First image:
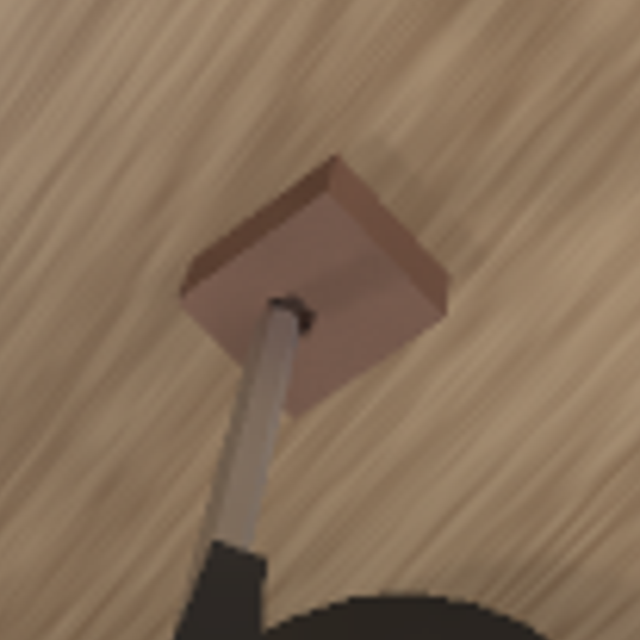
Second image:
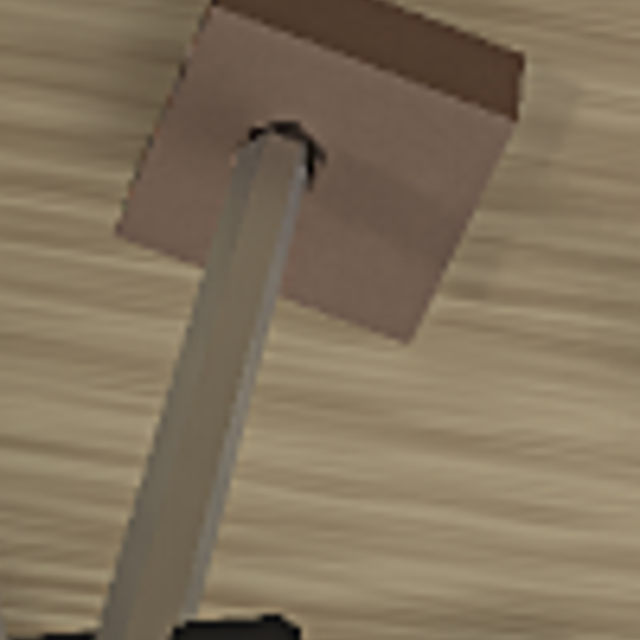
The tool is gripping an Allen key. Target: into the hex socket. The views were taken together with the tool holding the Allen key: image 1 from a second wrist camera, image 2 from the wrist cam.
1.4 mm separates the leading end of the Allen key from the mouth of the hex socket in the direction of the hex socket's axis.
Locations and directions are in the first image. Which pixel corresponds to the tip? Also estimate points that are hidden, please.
(279, 324)

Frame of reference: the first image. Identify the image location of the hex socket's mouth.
(288, 319)

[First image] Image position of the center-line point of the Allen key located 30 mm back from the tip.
(235, 497)

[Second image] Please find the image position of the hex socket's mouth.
(279, 160)

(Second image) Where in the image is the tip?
(274, 159)

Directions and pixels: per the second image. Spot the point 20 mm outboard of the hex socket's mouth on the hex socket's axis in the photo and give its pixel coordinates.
(230, 341)

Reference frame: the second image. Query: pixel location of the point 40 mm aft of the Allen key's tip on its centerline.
(159, 576)

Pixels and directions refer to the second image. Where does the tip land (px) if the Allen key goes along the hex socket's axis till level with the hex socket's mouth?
(277, 148)

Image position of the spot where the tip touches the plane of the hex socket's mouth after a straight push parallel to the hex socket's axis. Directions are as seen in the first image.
(281, 317)

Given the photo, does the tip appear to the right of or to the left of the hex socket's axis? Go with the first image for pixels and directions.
left

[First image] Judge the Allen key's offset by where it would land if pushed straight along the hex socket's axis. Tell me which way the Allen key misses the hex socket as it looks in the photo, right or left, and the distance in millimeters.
Left, 0.9 millimeters

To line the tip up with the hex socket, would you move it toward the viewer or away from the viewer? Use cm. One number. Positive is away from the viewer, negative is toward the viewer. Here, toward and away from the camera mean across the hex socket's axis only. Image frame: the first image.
0.01

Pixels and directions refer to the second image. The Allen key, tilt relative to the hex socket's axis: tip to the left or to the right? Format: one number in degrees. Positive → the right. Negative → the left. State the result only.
0
